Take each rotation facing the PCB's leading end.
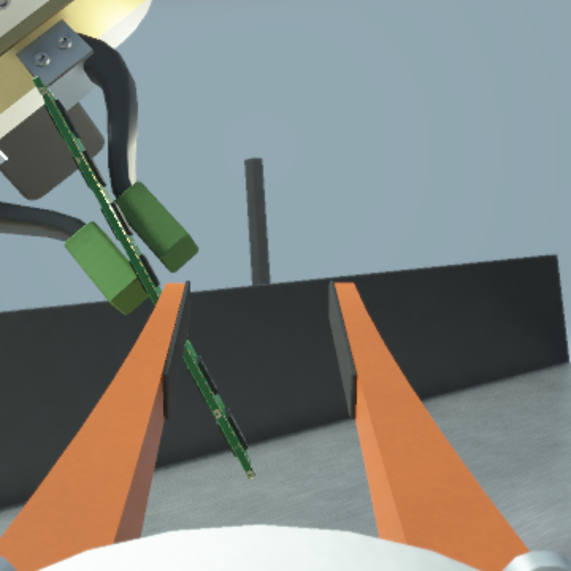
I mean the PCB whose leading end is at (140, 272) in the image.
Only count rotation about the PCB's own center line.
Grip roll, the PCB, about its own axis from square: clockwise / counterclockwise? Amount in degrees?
Clockwise, 12.2°
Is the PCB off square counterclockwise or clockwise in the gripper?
Clockwise
